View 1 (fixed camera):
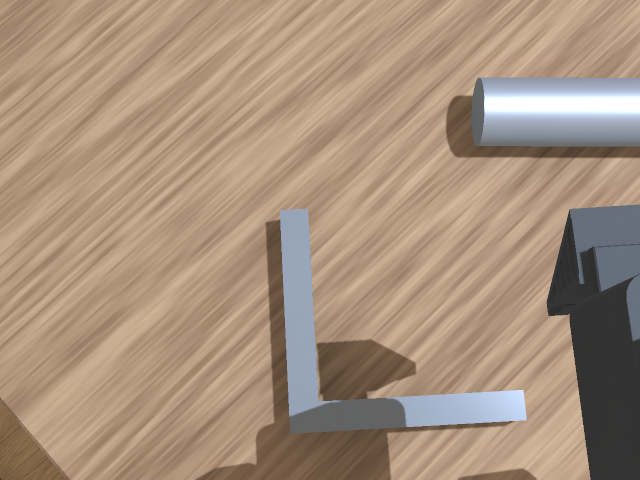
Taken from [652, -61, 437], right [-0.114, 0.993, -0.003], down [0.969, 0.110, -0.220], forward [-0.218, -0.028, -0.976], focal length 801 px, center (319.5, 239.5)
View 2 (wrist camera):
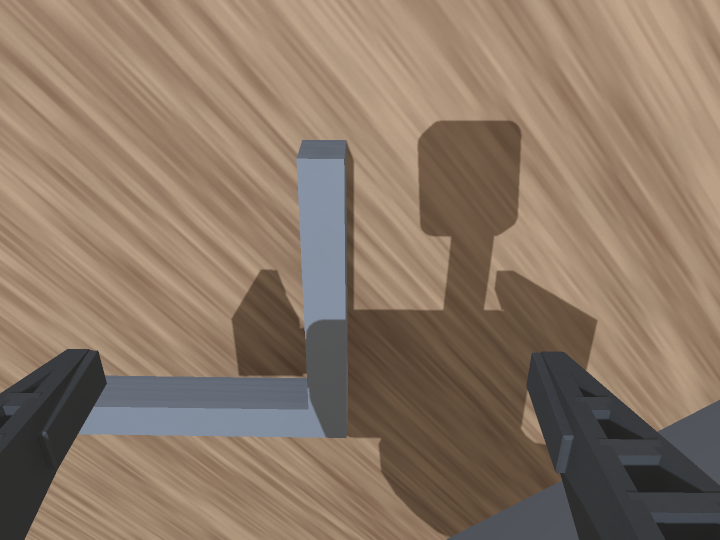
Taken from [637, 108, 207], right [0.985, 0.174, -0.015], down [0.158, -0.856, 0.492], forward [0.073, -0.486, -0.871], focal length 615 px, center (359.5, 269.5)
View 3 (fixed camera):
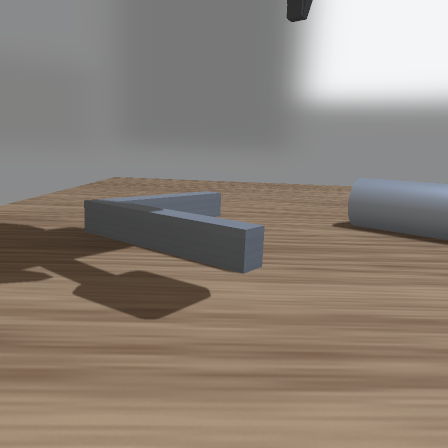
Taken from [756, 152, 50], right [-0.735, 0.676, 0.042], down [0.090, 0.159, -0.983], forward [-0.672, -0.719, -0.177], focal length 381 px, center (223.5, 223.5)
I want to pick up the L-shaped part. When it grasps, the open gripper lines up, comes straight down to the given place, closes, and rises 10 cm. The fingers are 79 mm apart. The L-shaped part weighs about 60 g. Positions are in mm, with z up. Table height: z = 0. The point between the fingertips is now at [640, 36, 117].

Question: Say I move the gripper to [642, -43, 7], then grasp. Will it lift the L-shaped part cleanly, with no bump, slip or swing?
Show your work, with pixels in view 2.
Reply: Open fingertips: [217, 348] and [412, 349]
Their height above the table: 7 mm
Way in: clear.
The fingers overlap it by 13 mm from their tips.
Width at the pads: 15 mm
Once gripped, the pads press on it head-on.
Weight: about 60 g
Center of mass: [260, 352], 26 mm horizontally from the middle of where it's gripped
The pads can hold that.
Answer: Yes
